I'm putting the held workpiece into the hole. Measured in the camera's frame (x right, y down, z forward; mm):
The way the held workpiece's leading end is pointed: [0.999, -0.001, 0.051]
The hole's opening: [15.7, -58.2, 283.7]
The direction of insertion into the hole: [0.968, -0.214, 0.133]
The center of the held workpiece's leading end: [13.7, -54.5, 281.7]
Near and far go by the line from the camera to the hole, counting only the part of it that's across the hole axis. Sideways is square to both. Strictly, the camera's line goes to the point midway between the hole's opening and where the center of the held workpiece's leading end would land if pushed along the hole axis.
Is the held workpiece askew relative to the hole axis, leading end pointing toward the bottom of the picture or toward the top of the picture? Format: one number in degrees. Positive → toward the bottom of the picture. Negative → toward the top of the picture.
11.3
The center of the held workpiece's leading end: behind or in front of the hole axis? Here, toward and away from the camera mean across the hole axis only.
In front
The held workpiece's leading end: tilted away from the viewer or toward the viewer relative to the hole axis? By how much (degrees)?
6.9° toward
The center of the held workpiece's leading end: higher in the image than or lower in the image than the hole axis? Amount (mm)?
3 mm lower
